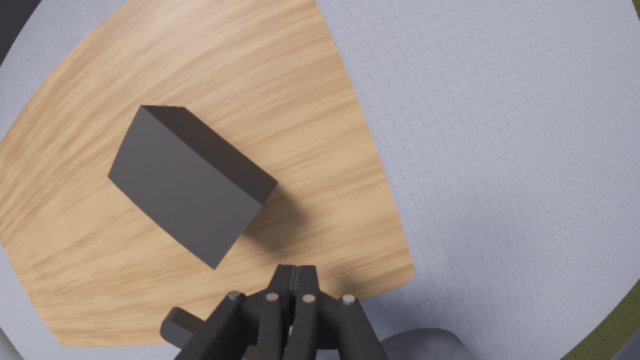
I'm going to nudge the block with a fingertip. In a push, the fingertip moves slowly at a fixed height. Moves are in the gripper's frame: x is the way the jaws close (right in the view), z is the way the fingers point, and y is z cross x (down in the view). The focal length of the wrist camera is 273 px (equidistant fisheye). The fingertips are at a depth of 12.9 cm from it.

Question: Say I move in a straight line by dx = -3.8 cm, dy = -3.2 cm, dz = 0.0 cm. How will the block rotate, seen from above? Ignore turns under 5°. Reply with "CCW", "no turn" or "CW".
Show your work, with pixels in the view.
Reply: The push goes from (297, 283) to (217, 221).
In the view, it goes mostly left.
The center of mass is at (194, 179). Projected to the push's height, it's at (180, 186).
The push's line passes through the center of mass.
Pushing left, through the center of mass, slides it with almost no turn.
Answer: no turn
